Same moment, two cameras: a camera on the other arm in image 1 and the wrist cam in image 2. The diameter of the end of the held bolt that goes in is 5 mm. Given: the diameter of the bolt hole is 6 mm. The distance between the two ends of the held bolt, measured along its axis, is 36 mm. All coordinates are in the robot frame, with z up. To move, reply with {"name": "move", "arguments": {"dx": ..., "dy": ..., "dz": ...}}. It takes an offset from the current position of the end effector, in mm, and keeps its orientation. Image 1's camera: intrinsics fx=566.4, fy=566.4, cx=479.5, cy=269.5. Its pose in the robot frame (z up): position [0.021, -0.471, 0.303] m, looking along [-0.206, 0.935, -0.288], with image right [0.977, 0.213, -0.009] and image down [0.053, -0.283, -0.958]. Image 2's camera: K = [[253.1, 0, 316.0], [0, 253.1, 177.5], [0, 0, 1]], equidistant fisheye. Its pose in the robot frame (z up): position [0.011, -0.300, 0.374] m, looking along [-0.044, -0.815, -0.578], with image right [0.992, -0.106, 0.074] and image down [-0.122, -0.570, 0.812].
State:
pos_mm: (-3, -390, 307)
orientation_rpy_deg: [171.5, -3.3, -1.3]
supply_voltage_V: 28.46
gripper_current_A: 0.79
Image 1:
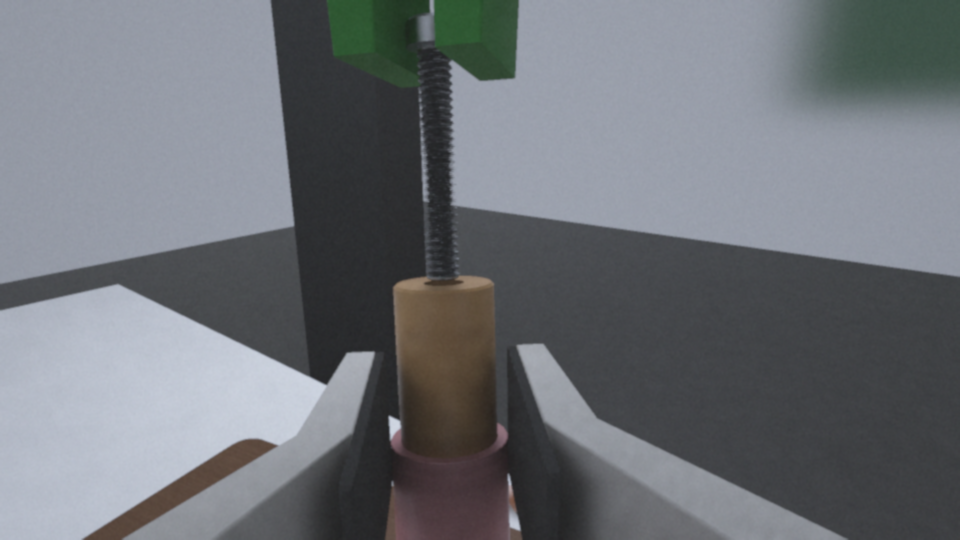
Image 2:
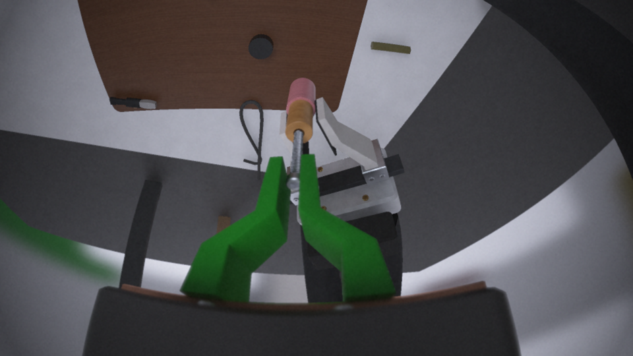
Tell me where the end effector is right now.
(-3, -390, 307)
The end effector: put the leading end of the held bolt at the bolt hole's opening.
{"name": "move", "arguments": {"dx": 0, "dy": 0, "dz": -1}}
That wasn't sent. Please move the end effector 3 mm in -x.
{"name": "move", "arguments": {"dx": -3, "dy": 0, "dz": 0}}
